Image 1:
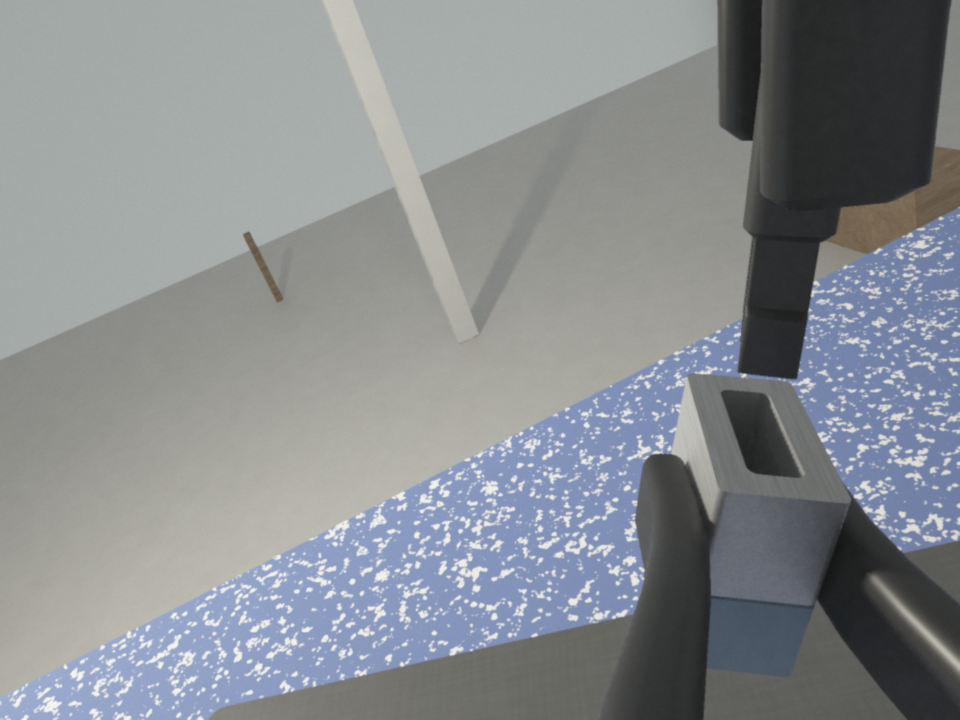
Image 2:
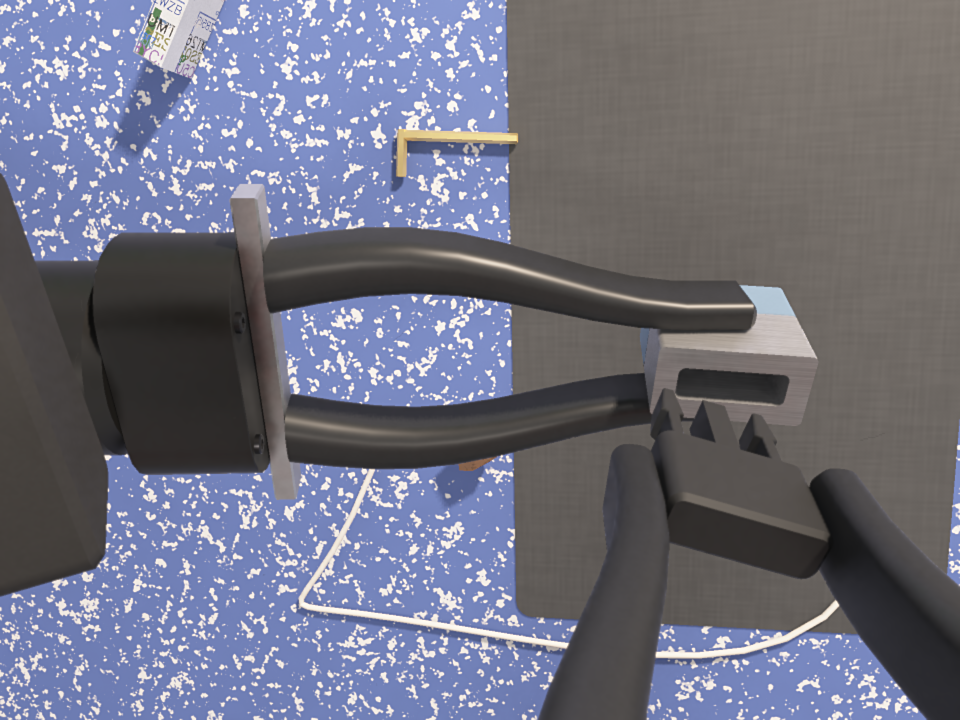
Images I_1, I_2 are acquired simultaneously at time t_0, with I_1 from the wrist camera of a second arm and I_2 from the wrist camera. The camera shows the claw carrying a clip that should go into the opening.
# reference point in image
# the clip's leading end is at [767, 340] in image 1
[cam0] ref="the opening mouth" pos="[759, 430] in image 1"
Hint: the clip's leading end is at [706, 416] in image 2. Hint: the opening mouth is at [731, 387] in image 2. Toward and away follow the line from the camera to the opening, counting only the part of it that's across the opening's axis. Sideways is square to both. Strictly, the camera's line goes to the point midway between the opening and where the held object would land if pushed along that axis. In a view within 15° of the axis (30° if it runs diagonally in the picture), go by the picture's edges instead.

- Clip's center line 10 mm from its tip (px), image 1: [777, 275]
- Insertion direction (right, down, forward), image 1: [-0.05, 0.88, 0.48]
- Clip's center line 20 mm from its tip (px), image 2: [722, 468]
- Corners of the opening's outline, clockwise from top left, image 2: [679, 367], [791, 375], [782, 406], [673, 398]
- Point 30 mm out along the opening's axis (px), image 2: [755, 465]
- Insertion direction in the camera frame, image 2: [0.11, -0.51, 0.85]
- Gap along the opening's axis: 21.3 mm
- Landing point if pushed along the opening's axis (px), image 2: [693, 364]
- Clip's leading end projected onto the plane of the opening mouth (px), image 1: [737, 460]

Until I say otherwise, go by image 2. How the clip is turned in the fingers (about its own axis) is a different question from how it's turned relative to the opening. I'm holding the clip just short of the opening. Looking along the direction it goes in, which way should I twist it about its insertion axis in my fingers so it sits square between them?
Counterclockwise

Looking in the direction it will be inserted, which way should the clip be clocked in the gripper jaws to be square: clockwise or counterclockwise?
Counterclockwise

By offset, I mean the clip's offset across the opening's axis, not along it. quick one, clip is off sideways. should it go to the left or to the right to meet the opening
to the right

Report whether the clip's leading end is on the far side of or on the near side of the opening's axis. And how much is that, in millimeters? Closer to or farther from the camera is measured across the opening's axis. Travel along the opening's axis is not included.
Near side, 8.7 mm

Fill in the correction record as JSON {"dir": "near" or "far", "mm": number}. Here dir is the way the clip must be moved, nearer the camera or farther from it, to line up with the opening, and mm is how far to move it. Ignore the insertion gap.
{"dir": "far", "mm": 8.7}

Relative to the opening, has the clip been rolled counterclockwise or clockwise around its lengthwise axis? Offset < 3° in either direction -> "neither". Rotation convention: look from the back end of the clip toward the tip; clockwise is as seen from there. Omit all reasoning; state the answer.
Clockwise

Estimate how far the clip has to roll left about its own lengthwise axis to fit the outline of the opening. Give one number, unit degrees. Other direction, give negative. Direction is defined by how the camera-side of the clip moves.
13.0

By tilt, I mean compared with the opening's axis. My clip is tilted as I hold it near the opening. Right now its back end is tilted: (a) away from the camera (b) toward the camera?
b

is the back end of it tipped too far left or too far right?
right

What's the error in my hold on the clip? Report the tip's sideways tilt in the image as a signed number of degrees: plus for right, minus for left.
-1.8°
